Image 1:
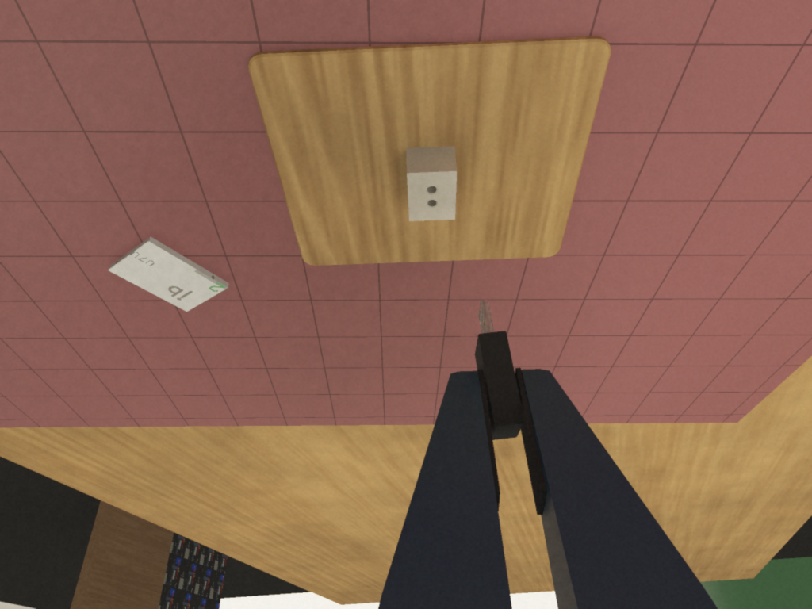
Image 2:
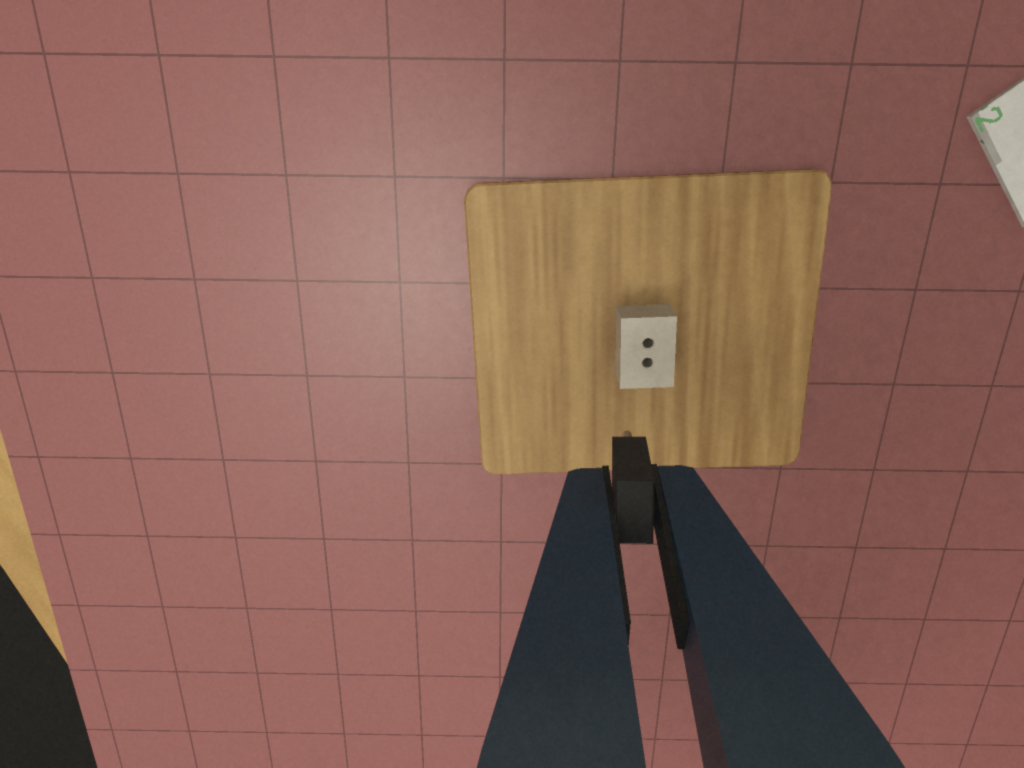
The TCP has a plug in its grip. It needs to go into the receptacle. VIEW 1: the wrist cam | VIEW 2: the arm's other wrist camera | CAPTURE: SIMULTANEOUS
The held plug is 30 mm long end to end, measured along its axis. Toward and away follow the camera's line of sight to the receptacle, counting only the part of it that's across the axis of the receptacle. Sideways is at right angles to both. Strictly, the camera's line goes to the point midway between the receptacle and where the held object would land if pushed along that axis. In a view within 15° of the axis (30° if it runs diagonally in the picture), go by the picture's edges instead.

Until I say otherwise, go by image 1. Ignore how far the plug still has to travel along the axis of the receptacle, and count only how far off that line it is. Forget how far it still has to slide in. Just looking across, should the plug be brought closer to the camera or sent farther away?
farther away

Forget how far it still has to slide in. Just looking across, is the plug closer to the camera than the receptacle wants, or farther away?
closer

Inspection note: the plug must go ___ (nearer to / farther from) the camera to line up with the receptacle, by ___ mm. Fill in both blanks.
Farther from, 3.2 mm

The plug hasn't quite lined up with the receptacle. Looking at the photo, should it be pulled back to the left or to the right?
It should be pulled back to the left.

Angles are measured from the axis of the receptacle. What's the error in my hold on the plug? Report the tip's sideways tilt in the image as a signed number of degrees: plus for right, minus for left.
-4°

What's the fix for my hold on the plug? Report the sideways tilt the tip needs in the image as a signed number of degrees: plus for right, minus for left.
4°

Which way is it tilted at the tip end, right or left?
left

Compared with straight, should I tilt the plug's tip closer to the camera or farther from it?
Farther from the camera.
